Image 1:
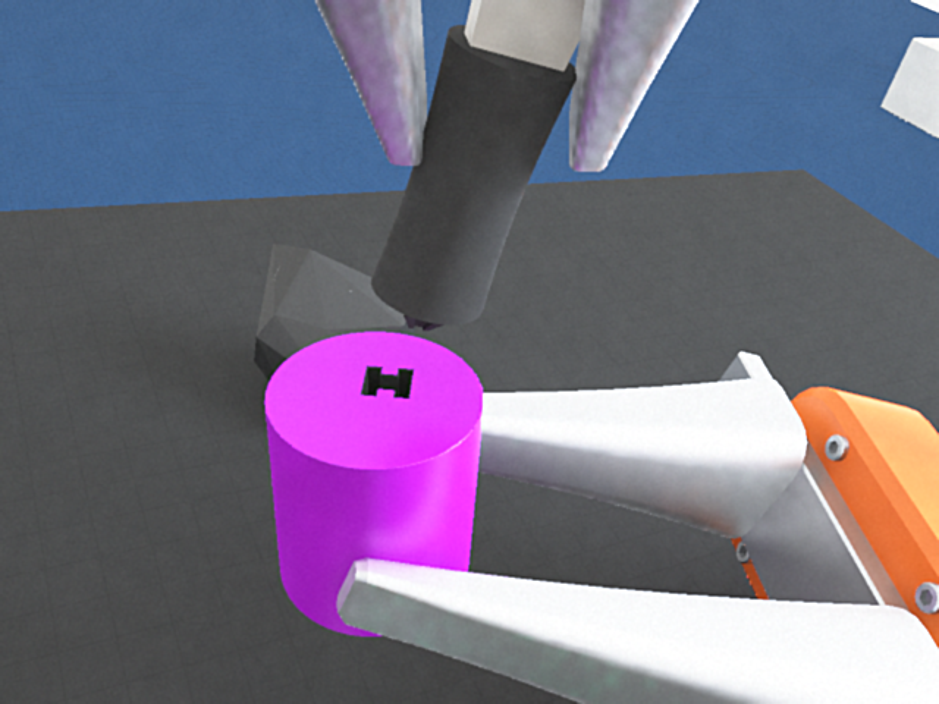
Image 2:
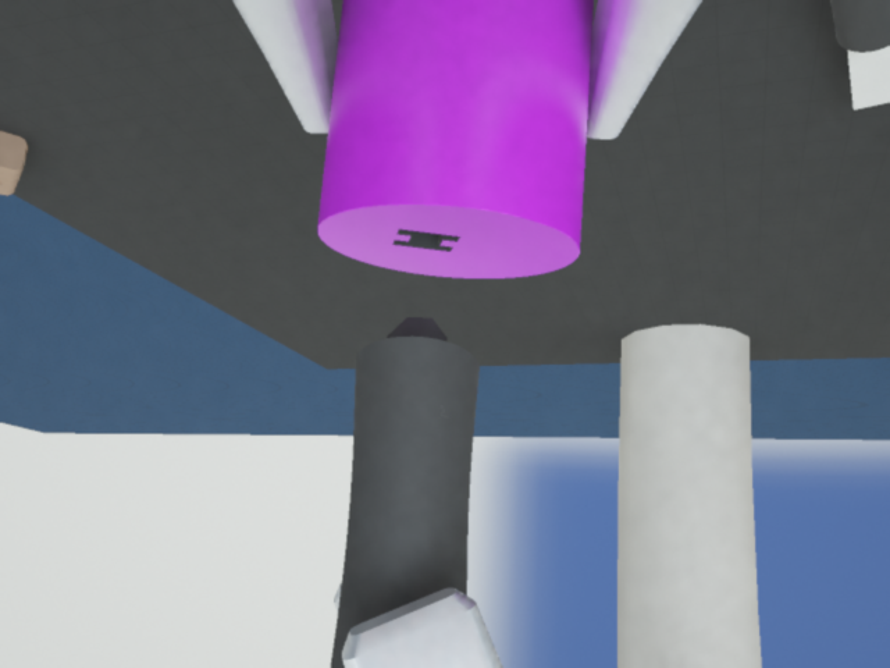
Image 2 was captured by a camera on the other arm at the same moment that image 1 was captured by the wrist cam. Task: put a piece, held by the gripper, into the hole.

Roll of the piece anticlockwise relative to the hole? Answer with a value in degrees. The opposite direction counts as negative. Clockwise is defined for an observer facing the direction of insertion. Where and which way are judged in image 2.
12
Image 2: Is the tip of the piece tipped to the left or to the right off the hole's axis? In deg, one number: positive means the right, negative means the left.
-1
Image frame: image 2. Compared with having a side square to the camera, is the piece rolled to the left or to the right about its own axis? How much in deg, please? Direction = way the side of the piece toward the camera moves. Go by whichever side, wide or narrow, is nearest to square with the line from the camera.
5° left
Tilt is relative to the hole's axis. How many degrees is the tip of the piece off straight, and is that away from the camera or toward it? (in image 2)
15°, away from the camera
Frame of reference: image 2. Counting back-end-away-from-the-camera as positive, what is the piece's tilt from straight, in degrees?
-15 degrees
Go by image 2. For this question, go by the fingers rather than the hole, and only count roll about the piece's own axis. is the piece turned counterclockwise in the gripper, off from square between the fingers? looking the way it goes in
yes
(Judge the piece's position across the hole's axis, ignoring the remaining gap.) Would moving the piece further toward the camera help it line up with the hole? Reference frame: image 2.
No
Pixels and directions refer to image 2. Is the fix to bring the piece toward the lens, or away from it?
Away from the lens, 3.9 mm.
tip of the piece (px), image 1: (417, 323)
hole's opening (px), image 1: (387, 381)
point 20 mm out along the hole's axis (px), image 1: (389, 260)
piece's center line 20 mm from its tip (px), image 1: (462, 197)
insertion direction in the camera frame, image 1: [-0.06, 0.81, 0.59]
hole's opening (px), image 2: (425, 240)
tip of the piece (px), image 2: (420, 322)
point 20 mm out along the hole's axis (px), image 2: (410, 415)
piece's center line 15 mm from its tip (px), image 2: (412, 457)
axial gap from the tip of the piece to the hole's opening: 10.2 mm
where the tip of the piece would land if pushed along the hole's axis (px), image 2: (428, 231)
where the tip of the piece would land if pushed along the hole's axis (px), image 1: (414, 382)
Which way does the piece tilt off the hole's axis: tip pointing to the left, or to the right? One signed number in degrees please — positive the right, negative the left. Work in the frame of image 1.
-15
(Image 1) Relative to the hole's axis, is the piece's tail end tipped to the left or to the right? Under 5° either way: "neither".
right
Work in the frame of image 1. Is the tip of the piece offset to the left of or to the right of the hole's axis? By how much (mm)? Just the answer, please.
3.9 mm right
